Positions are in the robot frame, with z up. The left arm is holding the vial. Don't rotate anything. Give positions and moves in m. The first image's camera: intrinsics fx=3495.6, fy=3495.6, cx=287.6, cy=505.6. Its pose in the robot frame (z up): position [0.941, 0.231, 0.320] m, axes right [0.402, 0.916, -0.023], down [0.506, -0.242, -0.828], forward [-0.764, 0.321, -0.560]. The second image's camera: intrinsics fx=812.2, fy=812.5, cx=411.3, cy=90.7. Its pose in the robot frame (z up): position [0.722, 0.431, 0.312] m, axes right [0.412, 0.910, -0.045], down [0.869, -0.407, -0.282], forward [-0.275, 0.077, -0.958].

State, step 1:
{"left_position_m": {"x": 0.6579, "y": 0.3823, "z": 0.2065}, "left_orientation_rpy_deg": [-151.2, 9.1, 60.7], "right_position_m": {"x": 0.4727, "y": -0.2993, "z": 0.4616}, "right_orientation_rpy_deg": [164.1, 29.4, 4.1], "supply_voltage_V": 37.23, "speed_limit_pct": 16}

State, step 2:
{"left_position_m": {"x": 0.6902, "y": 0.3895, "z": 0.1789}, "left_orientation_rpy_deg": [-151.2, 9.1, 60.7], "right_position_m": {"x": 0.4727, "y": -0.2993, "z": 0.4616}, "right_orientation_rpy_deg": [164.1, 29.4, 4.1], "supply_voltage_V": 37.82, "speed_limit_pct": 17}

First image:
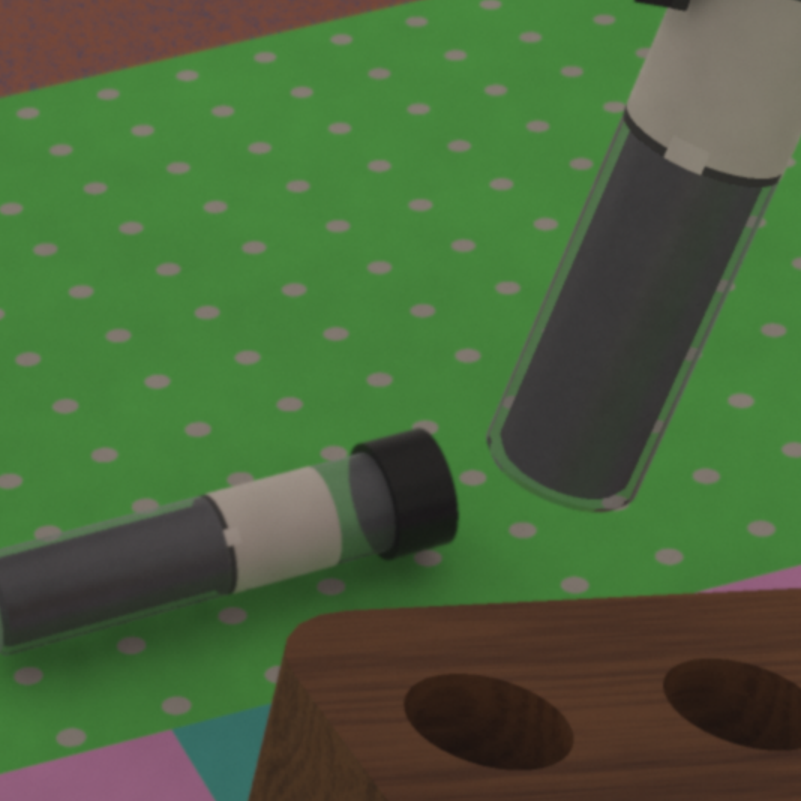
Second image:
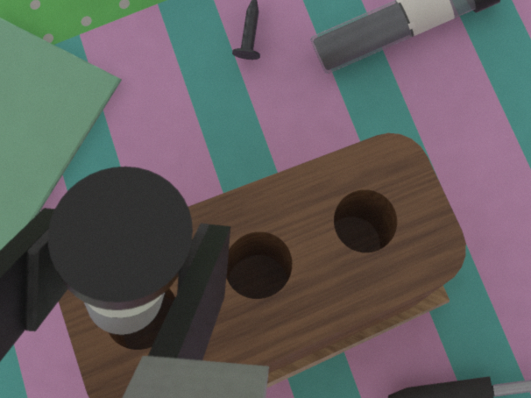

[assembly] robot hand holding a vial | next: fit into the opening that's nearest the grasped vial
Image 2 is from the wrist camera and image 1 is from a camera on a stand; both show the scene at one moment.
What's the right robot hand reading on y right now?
-0.2993

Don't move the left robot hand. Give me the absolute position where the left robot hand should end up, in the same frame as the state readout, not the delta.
{"x": 0.6902, "y": 0.3895, "z": 0.1789}

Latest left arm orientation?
[-151.2, 9.1, 60.7]
